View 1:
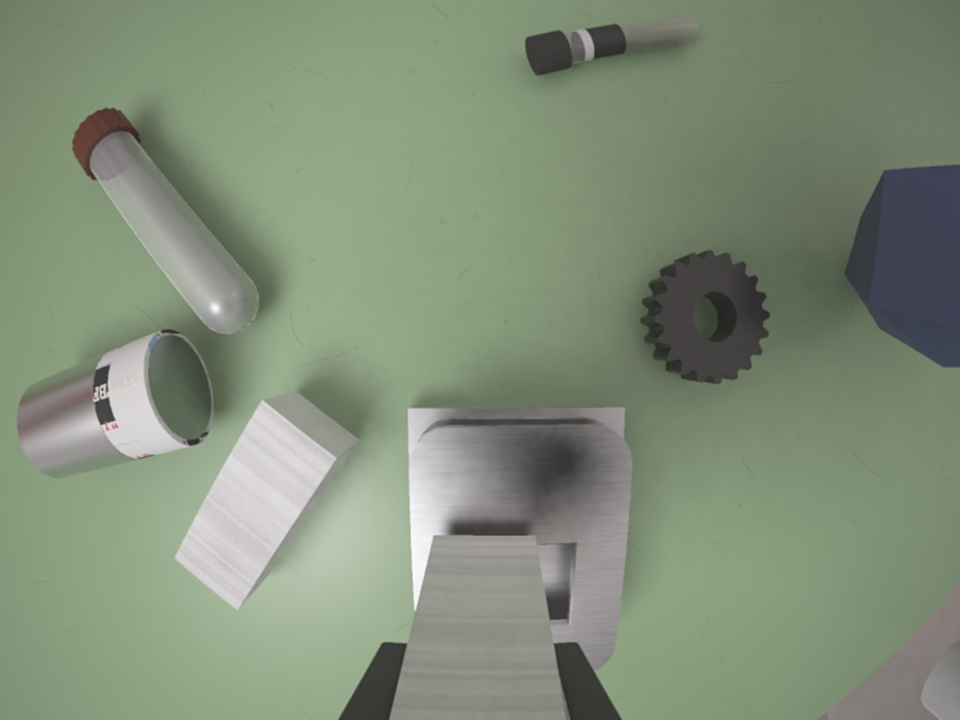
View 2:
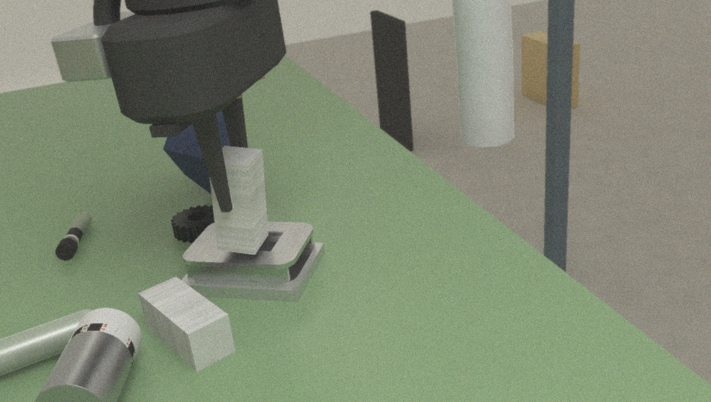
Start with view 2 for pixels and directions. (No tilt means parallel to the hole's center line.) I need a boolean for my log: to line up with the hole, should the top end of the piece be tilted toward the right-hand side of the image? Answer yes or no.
no
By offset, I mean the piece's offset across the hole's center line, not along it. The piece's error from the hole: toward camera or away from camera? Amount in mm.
Toward camera, 6.9 mm.
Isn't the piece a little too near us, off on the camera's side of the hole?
Yes
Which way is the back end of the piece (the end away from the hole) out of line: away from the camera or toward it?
Toward it
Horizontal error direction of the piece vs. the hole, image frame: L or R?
L
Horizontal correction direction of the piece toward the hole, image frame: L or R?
R
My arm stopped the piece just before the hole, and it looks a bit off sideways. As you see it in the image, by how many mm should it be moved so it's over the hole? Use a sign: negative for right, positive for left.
-9.2 mm
